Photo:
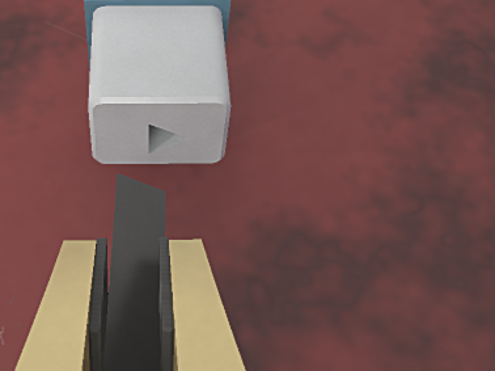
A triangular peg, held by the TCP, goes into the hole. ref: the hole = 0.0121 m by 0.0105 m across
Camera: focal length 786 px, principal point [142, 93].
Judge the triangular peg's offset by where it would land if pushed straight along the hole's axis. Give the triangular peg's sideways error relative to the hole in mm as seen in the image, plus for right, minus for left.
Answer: -6.8 mm
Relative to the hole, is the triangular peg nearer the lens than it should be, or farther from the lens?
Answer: Nearer
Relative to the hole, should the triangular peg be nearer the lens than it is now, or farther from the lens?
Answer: Farther
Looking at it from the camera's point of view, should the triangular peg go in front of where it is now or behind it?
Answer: behind
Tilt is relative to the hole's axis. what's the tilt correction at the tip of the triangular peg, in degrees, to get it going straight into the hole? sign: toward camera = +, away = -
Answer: +4°
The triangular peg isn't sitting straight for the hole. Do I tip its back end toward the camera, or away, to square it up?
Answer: Away
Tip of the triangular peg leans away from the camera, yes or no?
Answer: Yes
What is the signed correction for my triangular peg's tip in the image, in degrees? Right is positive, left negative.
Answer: -2°
